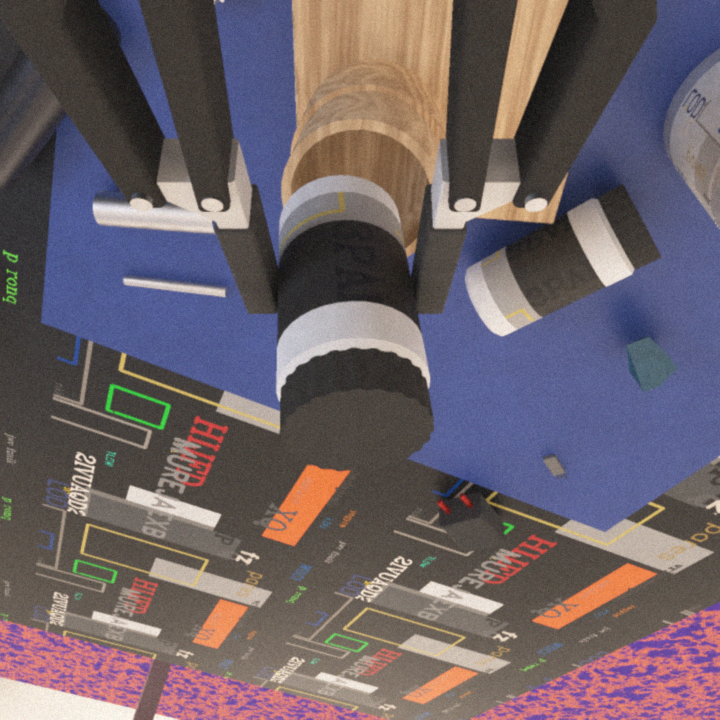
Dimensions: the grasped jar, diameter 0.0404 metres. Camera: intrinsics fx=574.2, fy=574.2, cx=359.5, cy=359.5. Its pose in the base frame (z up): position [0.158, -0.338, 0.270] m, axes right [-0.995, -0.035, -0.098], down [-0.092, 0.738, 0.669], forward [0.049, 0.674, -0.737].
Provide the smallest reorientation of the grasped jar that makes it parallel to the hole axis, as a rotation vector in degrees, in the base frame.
[8, 10, 0]

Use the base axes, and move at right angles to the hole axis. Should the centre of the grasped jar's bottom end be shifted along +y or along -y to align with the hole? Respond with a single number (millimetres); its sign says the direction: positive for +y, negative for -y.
-3.8

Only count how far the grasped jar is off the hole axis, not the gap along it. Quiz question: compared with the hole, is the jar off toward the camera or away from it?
Away from it

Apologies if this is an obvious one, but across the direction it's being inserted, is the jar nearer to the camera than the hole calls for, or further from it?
further

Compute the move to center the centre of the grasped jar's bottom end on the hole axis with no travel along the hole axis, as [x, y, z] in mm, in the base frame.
[-5.9, -3.8, 0.0]

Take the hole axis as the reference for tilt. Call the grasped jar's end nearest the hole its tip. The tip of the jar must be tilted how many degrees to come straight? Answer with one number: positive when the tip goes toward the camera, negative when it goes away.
-7°

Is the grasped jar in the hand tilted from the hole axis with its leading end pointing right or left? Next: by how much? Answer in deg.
12 degrees left

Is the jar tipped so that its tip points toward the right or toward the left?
Its tip points toward the left.

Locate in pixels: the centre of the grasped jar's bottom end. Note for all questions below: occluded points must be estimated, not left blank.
(339, 224)

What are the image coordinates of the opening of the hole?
(360, 200)

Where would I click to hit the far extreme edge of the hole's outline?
(346, 259)

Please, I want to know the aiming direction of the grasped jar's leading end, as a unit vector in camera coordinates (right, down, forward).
[-0.08, -0.78, 0.63]

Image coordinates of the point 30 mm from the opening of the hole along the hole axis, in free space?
(351, 246)

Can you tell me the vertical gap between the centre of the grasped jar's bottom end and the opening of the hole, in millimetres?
10.4

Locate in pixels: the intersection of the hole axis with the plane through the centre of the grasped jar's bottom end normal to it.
(357, 215)

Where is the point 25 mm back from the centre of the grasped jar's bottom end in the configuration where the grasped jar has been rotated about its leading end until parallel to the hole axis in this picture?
(329, 264)
